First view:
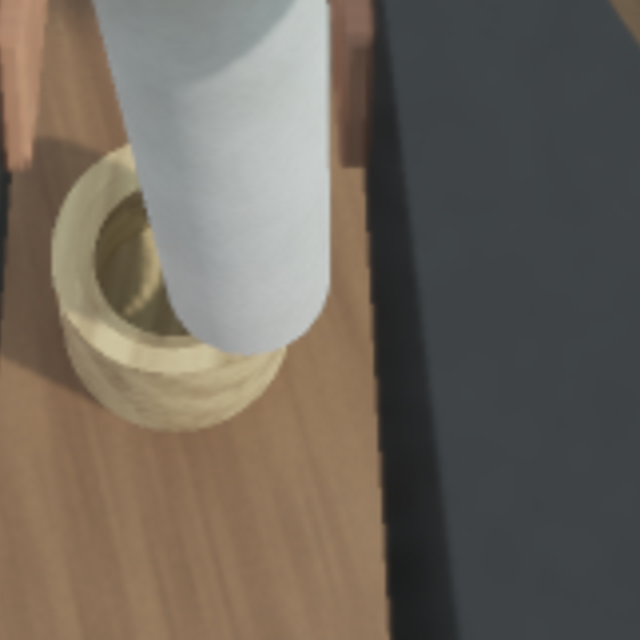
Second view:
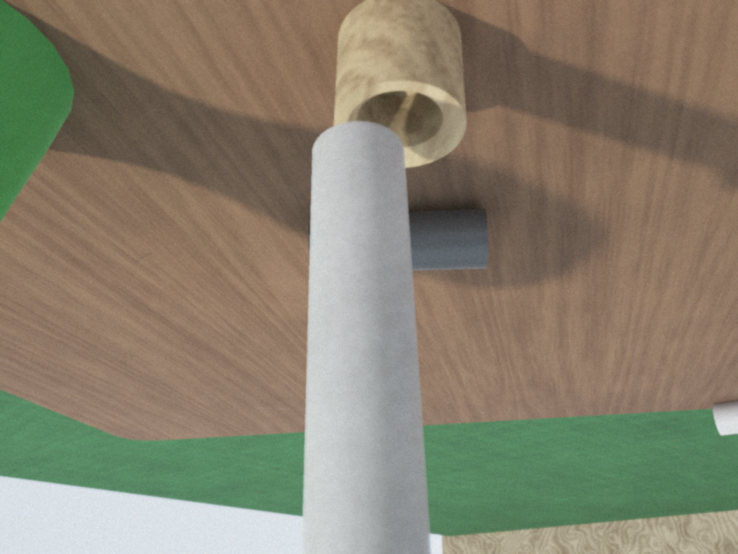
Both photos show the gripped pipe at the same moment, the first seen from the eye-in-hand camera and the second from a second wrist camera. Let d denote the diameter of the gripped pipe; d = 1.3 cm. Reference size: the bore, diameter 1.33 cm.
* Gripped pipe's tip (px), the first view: (247, 271)
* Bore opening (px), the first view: (173, 251)
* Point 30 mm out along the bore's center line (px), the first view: (165, 117)
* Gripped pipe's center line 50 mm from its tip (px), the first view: (220, 66)
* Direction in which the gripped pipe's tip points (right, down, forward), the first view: [0.02, 0.43, 0.90]
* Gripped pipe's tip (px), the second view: (358, 154)
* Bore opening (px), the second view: (399, 128)
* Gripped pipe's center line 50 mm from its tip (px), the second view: (366, 523)
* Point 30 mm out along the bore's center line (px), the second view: (401, 306)
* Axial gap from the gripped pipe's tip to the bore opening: 8.4 mm
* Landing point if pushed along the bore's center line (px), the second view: (359, 108)
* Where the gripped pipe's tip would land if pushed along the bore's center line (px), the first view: (246, 304)
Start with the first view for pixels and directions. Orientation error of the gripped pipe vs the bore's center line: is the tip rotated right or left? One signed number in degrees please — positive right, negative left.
2.4
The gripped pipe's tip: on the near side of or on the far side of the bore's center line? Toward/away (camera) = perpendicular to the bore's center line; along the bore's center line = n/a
Near side
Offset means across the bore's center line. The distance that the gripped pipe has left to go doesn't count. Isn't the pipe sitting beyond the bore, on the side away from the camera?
No
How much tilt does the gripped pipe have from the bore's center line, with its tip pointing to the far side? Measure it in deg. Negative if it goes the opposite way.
3.7
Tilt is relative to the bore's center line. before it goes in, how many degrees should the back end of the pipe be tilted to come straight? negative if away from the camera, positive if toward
-3.7°
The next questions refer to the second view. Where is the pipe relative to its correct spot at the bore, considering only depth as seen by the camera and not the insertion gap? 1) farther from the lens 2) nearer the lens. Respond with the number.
2
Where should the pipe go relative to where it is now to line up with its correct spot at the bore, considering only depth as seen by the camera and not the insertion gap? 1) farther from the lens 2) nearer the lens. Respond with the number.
1
